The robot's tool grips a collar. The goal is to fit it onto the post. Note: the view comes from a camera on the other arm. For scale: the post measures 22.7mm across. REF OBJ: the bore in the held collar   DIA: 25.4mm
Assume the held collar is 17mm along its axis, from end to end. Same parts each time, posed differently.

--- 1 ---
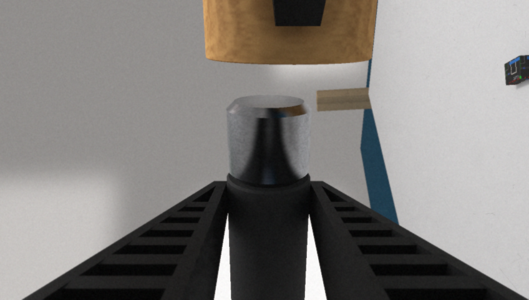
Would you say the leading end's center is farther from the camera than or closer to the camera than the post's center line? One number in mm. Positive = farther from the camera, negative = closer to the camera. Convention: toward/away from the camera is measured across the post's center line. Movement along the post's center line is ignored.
13

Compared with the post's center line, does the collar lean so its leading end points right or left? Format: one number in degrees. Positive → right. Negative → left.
0

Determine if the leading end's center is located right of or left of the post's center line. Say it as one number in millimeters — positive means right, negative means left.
5
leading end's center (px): (287, 57)
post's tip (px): (268, 100)

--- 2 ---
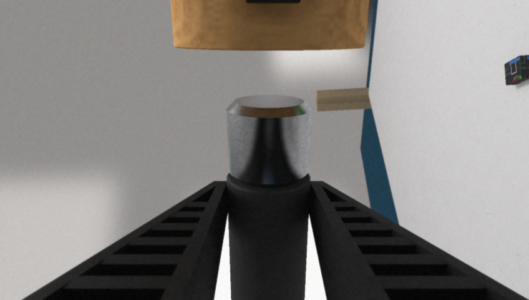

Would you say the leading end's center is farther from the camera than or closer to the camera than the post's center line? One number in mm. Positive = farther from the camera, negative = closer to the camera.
0

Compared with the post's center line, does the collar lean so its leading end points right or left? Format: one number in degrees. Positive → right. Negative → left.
0

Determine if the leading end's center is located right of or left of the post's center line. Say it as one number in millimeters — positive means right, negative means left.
0
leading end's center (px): (269, 46)
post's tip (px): (268, 100)

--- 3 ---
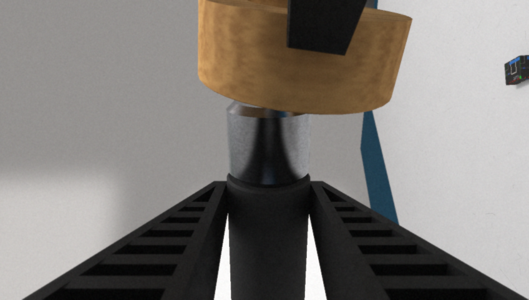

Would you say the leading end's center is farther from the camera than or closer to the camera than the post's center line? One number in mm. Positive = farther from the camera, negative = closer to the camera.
-4

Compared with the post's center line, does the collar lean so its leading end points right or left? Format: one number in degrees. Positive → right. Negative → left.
-6

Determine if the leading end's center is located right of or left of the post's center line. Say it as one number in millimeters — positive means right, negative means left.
6
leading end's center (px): (293, 79)
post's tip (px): (268, 100)

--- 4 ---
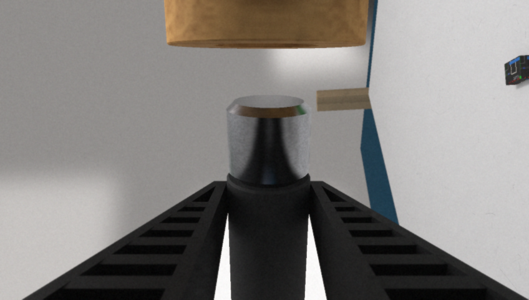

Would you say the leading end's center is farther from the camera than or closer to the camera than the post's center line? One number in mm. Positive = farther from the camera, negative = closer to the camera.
-3

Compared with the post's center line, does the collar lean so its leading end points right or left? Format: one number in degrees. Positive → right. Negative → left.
0

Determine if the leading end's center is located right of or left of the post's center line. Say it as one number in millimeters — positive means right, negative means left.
-1
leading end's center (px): (266, 45)
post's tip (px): (268, 100)

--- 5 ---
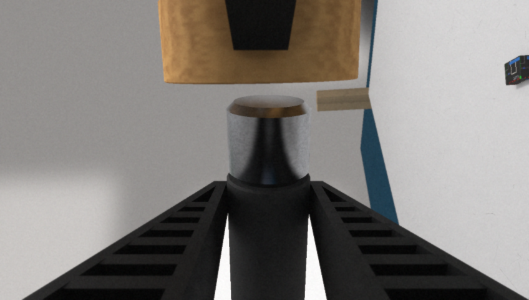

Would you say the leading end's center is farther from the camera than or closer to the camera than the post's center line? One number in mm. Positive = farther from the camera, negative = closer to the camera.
-4

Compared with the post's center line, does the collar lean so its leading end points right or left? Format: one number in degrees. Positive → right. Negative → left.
1

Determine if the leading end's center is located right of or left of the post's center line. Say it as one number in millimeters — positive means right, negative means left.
-2
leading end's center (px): (261, 79)
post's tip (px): (268, 100)

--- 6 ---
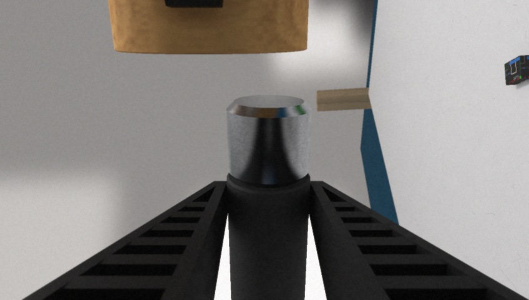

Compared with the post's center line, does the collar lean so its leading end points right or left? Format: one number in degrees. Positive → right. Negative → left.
0

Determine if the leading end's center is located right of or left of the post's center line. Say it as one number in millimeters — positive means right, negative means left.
-14
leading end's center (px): (214, 49)
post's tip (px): (268, 100)

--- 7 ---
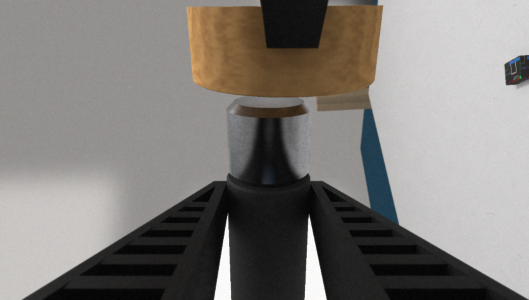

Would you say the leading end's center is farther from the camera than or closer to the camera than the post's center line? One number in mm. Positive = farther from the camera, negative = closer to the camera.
2

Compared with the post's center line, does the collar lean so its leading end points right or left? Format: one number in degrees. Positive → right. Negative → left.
0

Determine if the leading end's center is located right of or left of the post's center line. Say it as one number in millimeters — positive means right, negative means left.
4
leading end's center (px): (282, 76)
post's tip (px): (268, 100)

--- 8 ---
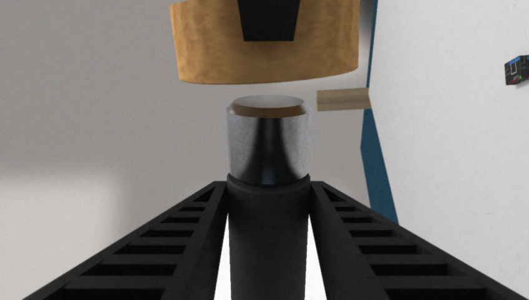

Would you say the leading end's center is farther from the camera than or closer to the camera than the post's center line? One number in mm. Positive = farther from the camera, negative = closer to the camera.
3

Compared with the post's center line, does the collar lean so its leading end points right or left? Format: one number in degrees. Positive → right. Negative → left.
4

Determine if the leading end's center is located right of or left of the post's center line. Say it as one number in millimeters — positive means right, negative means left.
0
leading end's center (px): (268, 71)
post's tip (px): (268, 100)
